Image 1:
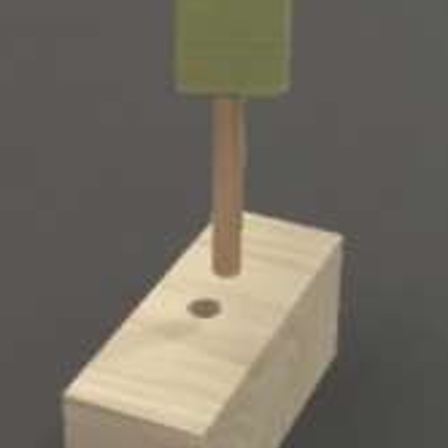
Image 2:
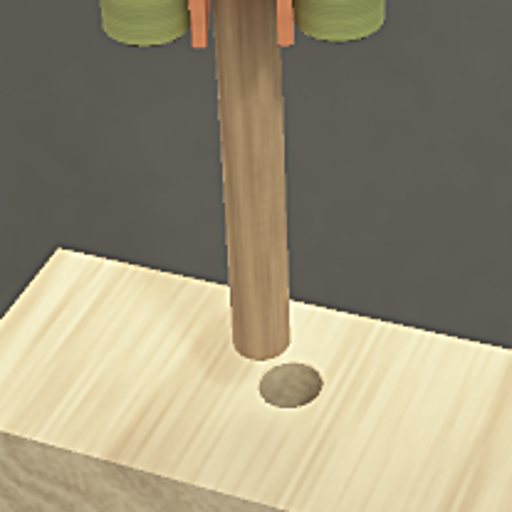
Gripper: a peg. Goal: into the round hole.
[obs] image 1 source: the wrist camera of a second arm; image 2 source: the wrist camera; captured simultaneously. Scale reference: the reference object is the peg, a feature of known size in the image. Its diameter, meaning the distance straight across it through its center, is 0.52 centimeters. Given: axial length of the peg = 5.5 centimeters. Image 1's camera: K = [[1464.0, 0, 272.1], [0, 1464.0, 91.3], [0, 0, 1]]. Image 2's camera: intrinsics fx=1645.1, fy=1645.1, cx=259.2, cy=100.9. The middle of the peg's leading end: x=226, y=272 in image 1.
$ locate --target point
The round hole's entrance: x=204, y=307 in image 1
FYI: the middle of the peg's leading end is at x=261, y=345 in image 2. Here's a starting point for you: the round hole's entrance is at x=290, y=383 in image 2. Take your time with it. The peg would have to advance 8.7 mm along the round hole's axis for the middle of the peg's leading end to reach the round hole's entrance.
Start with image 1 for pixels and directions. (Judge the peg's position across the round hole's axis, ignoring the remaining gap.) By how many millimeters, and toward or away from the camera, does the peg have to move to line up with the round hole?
1.8 mm away from the camera.

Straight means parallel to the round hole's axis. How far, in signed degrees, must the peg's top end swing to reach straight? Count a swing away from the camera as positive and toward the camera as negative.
-4°

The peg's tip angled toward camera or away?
toward
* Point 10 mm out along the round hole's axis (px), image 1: x=204, y=260
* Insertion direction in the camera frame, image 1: [-0.03, 0.89, 0.45]
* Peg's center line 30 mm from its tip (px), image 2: x=248, y=65
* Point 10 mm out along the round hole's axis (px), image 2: x=280, y=304
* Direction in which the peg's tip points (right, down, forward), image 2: [0.03, 0.82, 0.57]
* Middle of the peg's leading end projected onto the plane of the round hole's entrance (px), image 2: x=271, y=414
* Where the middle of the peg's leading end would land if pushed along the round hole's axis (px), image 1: x=225, y=314
